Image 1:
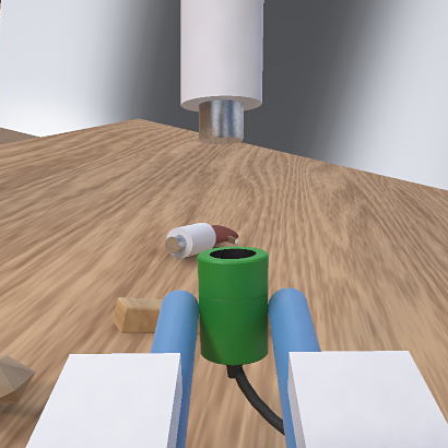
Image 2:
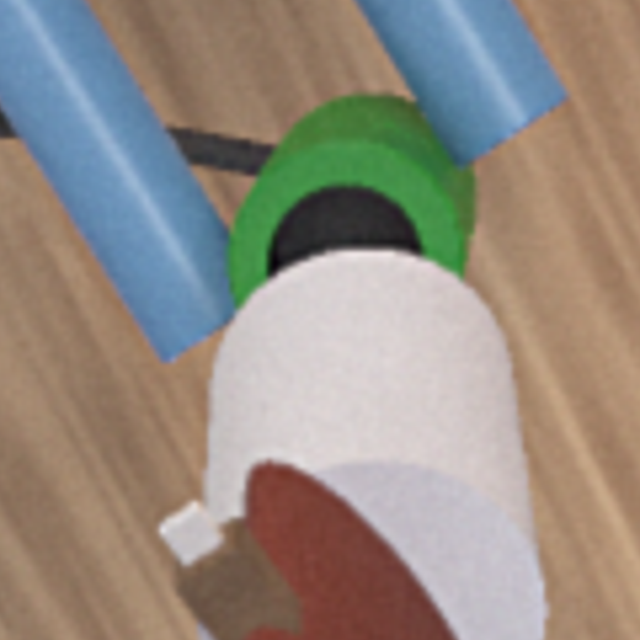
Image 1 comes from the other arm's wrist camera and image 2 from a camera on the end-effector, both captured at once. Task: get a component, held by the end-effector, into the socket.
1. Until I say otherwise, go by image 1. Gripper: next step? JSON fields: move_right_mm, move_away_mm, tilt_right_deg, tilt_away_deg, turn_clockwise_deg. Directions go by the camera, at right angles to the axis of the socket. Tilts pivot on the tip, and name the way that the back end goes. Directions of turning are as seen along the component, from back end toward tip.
{"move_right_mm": 2.1, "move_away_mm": -1.6, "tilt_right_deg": -2, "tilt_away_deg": -11, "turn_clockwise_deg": 0}
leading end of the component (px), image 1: x=221, y=141
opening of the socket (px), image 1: x=232, y=253
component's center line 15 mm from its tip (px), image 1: x=221, y=68
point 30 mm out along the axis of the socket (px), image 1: x=230, y=113
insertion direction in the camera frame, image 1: [0.05, 0.94, 0.33]
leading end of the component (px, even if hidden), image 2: x=359, y=342
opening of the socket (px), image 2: x=344, y=263
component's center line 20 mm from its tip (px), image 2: x=365, y=485
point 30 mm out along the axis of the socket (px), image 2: x=305, y=359
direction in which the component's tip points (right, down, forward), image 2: [0.08, -0.55, 0.83]
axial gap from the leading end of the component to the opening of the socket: 24.4 mm
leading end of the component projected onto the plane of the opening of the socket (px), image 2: x=385, y=265
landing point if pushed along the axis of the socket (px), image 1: x=223, y=252
